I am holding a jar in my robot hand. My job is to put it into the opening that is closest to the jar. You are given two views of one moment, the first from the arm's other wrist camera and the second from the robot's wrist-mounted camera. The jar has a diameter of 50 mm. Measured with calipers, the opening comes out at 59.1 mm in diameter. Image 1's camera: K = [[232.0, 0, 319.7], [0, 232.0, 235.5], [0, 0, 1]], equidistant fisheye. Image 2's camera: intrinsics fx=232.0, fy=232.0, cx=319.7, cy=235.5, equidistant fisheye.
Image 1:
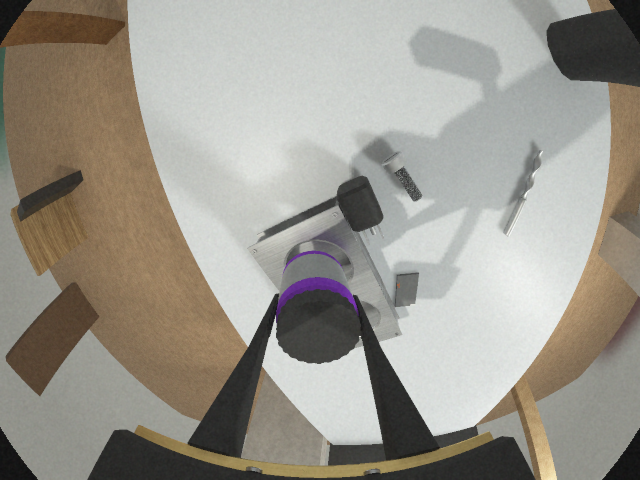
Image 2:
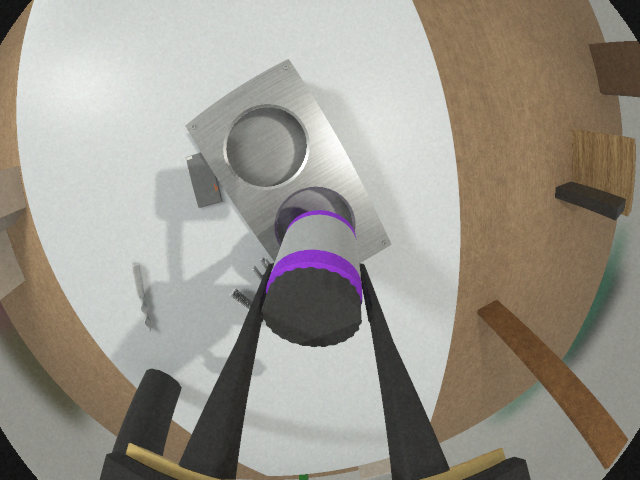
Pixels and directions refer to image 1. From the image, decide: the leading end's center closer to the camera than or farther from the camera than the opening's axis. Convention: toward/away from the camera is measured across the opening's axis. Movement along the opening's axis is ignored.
Closer

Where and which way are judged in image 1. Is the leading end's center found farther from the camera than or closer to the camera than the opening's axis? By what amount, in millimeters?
Closer, 4.3 mm

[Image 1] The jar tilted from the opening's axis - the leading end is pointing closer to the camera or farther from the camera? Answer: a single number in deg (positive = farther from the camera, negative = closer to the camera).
+13

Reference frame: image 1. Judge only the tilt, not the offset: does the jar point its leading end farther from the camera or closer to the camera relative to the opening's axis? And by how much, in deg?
Farther, 13 degrees

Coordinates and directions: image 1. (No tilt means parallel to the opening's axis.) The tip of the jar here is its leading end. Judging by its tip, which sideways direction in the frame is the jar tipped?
Left

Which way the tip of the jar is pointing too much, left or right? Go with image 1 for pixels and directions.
It points too much to the left.

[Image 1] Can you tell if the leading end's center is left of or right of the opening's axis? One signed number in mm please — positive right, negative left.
-2.8
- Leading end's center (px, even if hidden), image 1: (313, 278)
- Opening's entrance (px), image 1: (318, 270)
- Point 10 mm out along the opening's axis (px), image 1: (316, 277)
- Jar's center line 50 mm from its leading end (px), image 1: (316, 314)
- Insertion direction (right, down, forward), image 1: [0.11, -0.47, 0.88]
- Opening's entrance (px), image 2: (315, 227)
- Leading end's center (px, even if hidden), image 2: (320, 241)
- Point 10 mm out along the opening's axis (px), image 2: (316, 231)
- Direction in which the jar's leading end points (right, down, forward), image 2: [0.07, -0.52, 0.85]
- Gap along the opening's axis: 16.9 mm
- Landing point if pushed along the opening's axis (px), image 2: (318, 233)
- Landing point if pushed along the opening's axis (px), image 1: (315, 266)

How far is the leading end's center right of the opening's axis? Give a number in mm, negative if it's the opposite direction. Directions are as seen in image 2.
+0.9

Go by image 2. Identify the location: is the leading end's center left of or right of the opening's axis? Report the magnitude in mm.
Right, 0.9 mm
